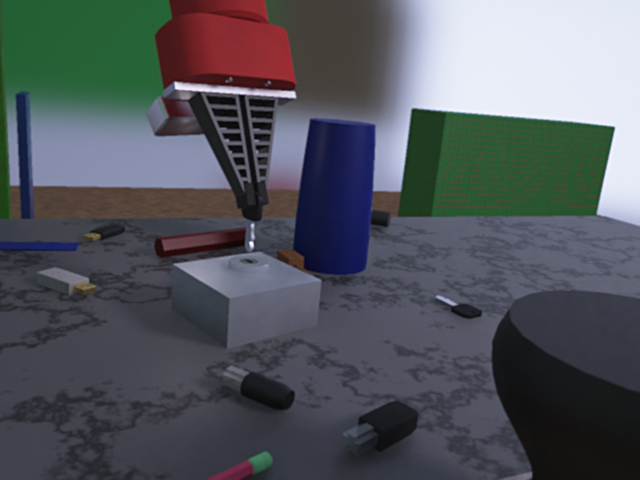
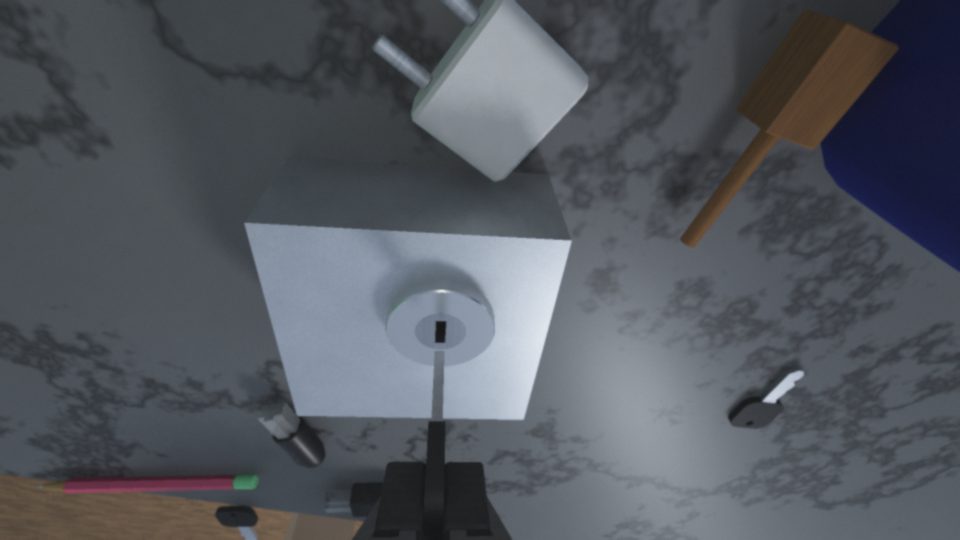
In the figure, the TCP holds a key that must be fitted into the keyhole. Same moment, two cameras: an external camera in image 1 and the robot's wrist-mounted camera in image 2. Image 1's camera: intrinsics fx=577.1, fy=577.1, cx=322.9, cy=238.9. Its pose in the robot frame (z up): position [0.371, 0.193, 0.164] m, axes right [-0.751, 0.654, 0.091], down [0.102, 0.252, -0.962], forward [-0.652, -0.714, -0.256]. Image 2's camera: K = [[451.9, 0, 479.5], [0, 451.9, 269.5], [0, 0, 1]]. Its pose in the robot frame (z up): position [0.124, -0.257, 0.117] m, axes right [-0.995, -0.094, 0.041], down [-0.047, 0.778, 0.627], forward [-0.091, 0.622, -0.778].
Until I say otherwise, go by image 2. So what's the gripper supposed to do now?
It's lined up and straight, so push it straight in.
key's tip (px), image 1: (249, 250)
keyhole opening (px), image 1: (248, 261)
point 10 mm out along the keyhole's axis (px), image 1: (249, 248)
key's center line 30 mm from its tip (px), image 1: (251, 213)
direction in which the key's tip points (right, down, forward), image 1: [-0.09, 0.96, 0.26]
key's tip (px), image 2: (439, 354)
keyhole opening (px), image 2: (440, 332)
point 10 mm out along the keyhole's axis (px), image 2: (439, 359)
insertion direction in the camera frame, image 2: [-0.04, -0.63, 0.78]
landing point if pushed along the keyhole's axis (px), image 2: (440, 331)
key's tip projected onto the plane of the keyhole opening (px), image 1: (248, 261)
